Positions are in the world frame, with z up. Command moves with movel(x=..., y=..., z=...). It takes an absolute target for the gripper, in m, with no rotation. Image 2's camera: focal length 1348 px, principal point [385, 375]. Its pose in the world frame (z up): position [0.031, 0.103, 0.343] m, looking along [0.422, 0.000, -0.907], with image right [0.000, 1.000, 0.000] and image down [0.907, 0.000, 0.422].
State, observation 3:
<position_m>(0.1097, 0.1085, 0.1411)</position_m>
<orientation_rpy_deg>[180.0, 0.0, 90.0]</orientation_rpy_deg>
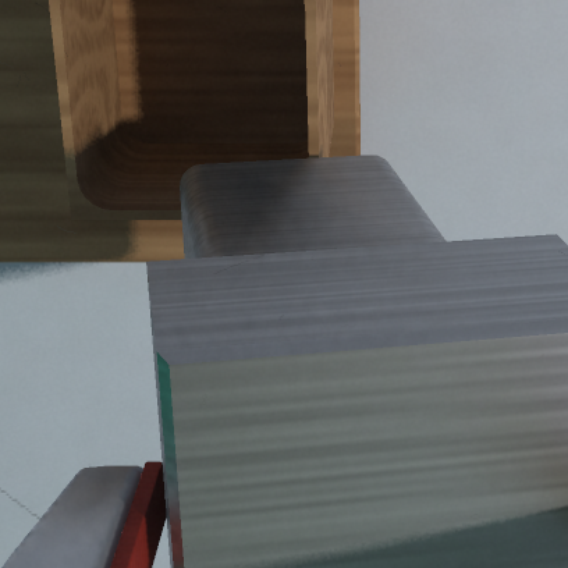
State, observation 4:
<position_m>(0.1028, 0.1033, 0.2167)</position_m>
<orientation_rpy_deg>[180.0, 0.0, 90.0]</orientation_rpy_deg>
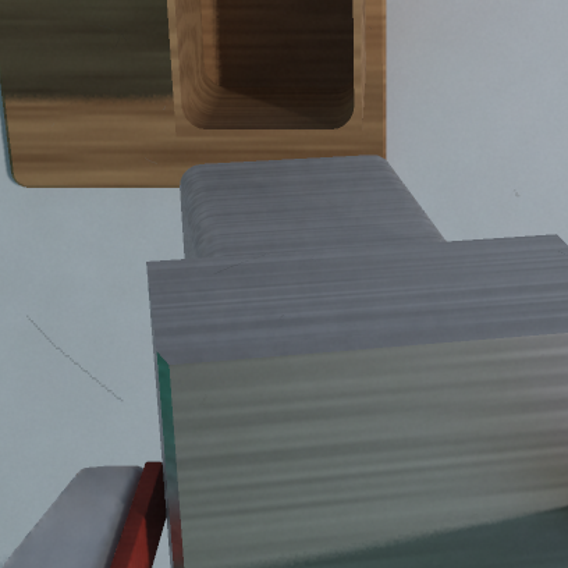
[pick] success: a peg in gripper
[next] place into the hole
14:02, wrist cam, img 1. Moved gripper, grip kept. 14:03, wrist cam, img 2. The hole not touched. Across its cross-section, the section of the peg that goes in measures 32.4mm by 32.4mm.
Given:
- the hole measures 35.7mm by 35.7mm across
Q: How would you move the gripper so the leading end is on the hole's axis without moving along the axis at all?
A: movel(x=0.0847, y=0.0937, z=0.2167)
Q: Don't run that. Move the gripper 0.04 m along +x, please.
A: movel(x=0.1428, y=0.1033, z=0.2167)
